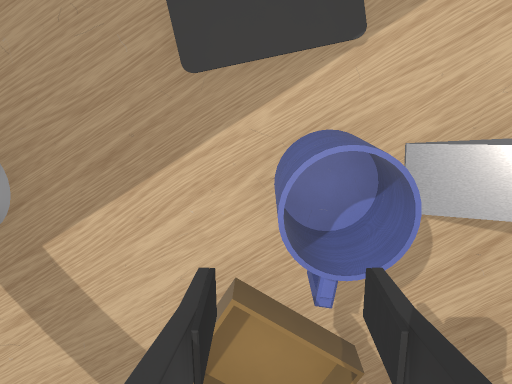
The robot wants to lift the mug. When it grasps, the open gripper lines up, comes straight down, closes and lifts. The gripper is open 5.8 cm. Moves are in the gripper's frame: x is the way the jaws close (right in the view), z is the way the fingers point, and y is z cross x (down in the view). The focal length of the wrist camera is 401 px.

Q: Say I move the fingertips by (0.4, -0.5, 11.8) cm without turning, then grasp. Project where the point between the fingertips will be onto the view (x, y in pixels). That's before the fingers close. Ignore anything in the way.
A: (284, 198)

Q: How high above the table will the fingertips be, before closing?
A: 5.3 cm

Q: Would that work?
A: Yes
